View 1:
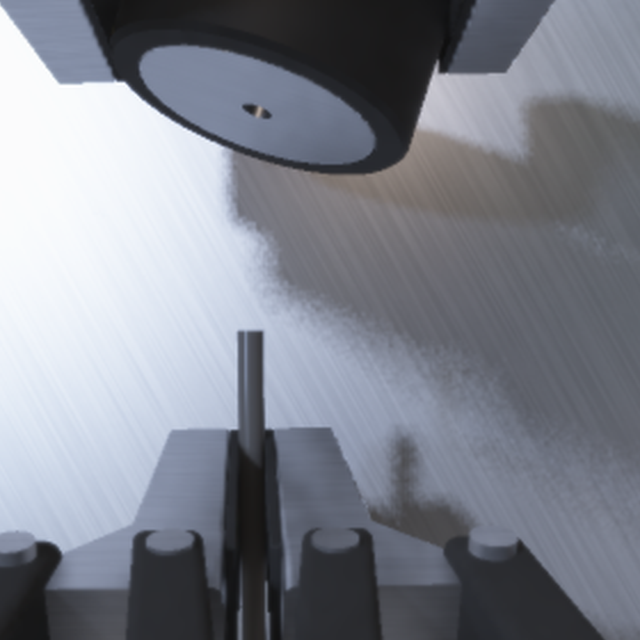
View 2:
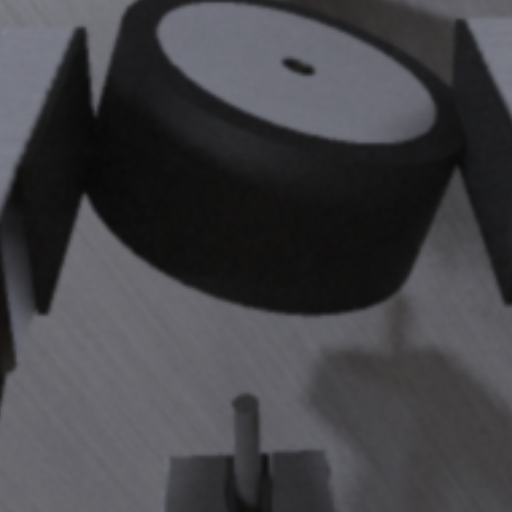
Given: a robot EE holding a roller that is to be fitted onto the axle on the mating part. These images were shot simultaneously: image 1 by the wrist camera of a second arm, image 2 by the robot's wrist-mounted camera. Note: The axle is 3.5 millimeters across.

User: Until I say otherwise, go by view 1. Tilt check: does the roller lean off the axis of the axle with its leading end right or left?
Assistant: left
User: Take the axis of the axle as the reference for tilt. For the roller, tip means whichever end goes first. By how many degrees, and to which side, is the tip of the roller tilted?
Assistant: 18° to the left
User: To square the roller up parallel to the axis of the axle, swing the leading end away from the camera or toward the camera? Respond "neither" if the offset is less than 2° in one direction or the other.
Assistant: away
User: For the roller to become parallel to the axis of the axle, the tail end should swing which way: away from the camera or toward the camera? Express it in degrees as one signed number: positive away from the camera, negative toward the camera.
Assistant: -4
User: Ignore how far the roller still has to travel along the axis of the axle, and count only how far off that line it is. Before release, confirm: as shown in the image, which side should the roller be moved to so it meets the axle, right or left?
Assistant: Left
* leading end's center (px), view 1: (257, 111)
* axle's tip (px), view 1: (250, 331)
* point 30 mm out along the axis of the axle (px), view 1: (247, 89)
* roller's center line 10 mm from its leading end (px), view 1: (280, 36)
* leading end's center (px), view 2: (248, 210)
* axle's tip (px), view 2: (245, 403)
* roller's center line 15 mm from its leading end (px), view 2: (287, 99)
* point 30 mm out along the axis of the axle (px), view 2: (238, 210)
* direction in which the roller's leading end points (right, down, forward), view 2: [-0.30, 0.87, 0.40]
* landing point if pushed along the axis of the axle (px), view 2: (254, 388)
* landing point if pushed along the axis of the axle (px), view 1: (259, 332)
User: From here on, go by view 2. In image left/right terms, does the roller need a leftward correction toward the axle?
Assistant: Yes
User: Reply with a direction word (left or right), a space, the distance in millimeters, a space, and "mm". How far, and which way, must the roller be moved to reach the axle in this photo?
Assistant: left 1.2 mm
